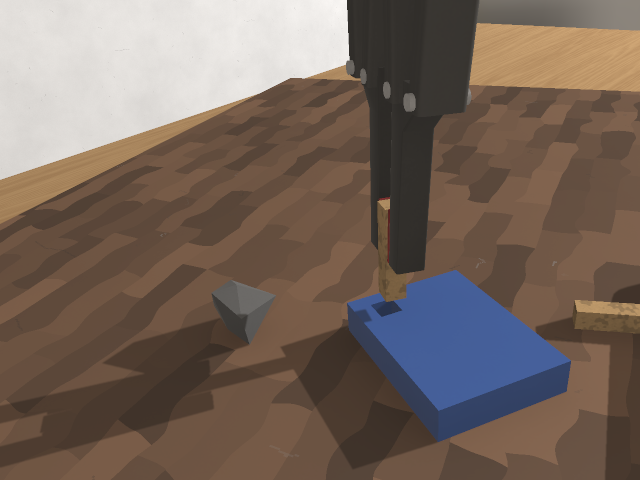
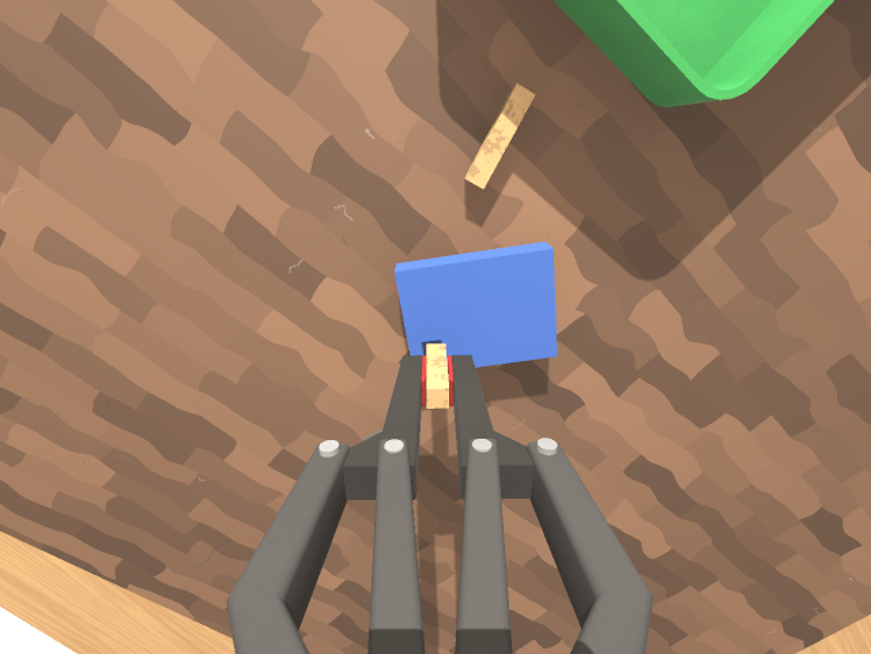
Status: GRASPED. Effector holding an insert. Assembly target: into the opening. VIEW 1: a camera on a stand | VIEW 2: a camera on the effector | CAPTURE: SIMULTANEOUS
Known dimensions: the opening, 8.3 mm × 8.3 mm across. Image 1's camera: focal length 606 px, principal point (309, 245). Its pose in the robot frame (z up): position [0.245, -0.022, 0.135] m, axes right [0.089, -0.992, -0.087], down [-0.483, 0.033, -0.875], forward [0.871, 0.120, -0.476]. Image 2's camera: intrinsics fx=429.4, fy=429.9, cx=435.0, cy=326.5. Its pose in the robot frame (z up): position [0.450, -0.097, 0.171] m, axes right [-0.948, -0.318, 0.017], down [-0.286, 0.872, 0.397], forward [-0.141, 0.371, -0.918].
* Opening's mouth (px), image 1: (386, 307)
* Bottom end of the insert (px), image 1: (392, 294)
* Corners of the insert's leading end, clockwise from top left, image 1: (378, 291), (398, 287), (406, 298), (386, 302)
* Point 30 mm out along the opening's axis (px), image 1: (384, 232)
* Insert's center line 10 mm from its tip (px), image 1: (392, 269)
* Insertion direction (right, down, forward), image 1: [0.09, 0.87, 0.48]
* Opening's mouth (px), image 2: (432, 349)
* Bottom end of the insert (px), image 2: (436, 352)
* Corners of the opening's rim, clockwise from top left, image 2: (421, 342), (441, 339), (443, 357), (424, 360)
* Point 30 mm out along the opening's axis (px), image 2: (433, 388)
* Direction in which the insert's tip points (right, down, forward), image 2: [-0.01, -0.38, 0.93]
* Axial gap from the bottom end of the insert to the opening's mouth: 6.0 mm
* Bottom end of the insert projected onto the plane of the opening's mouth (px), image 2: (436, 345)
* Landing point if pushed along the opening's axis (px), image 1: (392, 308)
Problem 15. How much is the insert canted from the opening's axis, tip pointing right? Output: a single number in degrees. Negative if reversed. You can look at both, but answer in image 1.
-1
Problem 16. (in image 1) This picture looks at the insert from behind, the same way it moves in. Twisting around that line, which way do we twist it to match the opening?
Counterclockwise.
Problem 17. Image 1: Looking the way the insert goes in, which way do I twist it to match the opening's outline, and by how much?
Counterclockwise, 8°
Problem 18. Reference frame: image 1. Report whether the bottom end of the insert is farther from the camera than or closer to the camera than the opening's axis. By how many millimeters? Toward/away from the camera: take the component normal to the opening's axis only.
0.8 mm closer
